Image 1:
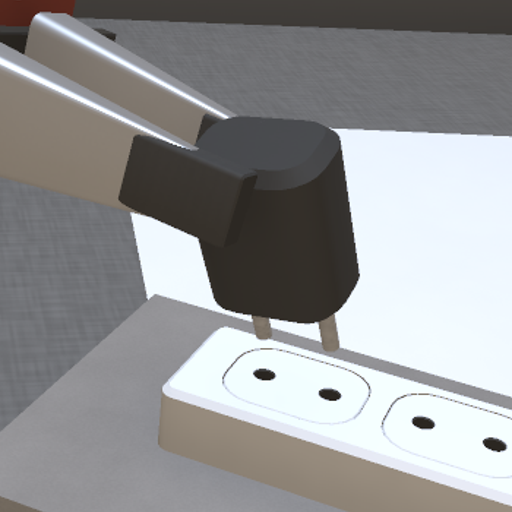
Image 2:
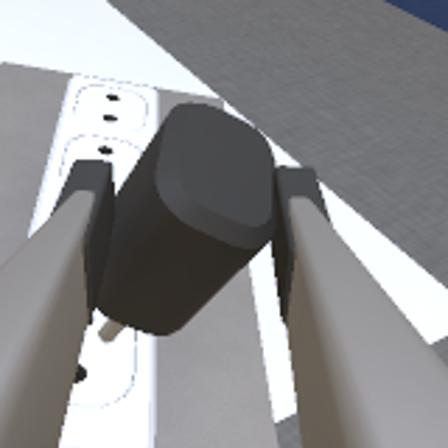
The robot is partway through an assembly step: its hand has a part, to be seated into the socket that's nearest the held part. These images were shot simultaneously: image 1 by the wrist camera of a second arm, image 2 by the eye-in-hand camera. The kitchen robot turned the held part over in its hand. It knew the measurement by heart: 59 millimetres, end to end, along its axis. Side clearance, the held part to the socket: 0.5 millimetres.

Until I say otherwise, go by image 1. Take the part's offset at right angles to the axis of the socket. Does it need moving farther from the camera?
Yes.
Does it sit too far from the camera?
No.
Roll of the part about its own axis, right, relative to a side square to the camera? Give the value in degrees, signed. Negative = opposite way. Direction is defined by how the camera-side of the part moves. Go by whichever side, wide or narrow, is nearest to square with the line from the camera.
-31
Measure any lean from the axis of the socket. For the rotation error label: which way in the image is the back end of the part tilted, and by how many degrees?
Left, 15°
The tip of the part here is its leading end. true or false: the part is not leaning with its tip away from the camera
false
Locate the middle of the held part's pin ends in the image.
(297, 341)
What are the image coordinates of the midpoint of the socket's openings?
(296, 384)
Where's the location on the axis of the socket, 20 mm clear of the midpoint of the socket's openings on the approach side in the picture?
(307, 320)
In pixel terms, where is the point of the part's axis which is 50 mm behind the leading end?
(263, 175)
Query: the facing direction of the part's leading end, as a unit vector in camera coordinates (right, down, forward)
[0.20, 0.71, 0.68]
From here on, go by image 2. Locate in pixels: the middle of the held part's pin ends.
(112, 304)
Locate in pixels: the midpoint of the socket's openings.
(79, 344)
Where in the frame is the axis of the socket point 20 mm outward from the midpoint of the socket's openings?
(86, 293)
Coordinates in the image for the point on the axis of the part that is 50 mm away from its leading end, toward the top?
(206, 187)
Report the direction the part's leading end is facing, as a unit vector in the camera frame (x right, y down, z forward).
[-0.46, 0.56, 0.69]
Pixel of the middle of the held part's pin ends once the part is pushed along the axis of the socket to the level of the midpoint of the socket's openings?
(105, 347)
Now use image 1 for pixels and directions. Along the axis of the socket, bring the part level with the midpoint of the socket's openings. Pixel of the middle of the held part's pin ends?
(288, 396)
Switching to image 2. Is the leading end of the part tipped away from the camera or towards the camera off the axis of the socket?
Away
